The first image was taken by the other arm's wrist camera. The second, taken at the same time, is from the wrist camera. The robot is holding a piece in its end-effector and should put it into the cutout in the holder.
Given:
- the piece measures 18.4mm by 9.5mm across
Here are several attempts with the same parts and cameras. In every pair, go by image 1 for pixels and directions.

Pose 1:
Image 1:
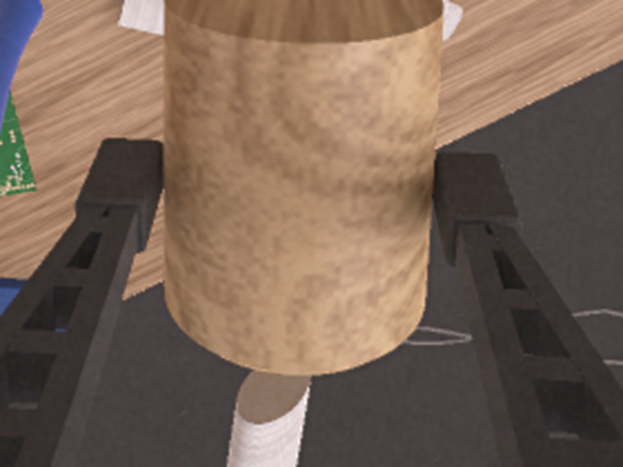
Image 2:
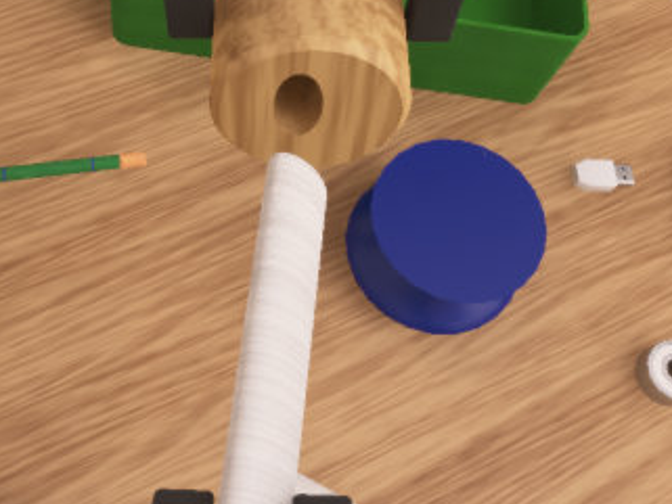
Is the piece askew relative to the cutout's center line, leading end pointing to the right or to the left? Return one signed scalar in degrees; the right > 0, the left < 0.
6.4
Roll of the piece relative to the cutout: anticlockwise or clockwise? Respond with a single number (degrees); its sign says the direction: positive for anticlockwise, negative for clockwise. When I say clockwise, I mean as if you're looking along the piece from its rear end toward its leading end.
26.4

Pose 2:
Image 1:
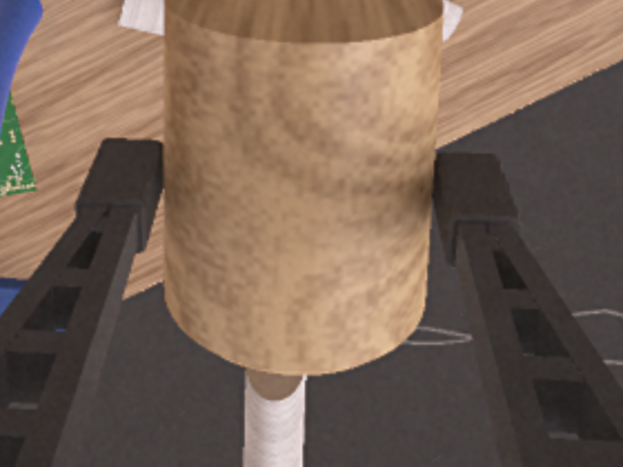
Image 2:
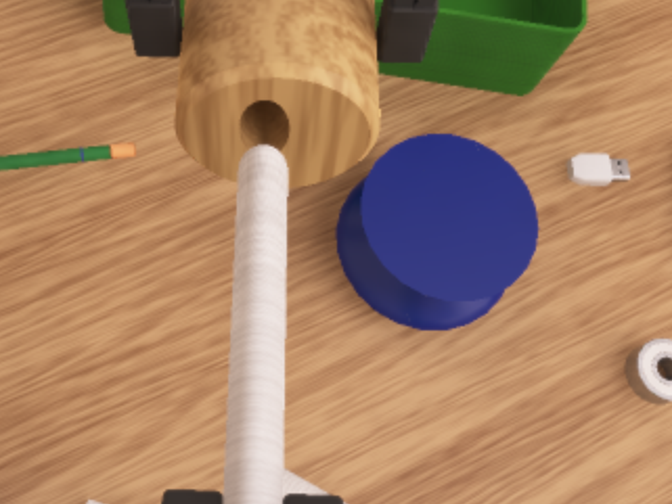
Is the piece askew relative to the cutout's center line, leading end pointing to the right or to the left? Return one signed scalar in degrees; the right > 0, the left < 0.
0.0
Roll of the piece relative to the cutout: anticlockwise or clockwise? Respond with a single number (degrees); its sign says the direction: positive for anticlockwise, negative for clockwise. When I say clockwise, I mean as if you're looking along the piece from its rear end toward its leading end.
0.0
